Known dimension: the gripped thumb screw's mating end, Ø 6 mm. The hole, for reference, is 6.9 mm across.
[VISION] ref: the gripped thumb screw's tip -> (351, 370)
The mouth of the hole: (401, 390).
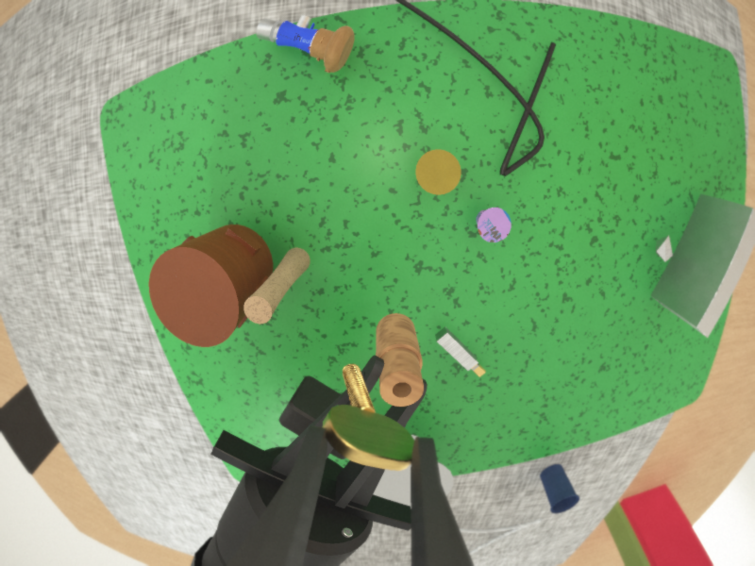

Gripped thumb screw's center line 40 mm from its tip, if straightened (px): (339, 460)
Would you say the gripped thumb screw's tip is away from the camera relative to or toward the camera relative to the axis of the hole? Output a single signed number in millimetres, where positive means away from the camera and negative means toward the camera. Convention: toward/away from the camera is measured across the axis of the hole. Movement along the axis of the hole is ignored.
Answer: -11.8
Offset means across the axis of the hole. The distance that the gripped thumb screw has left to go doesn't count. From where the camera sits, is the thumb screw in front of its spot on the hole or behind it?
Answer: in front
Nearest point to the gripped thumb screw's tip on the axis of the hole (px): (402, 399)
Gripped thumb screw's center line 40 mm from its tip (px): (380, 460)
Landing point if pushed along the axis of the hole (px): (352, 362)
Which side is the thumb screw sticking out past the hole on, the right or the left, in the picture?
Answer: left
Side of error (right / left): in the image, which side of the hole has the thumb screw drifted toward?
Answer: Left
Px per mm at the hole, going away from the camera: 2.2
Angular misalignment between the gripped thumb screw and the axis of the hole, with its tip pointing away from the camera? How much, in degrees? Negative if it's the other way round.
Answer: -1
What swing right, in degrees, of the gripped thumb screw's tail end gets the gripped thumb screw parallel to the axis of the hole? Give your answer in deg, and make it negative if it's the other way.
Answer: -13
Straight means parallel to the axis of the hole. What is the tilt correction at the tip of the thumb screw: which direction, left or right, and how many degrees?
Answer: Right, 13°
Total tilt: 14°
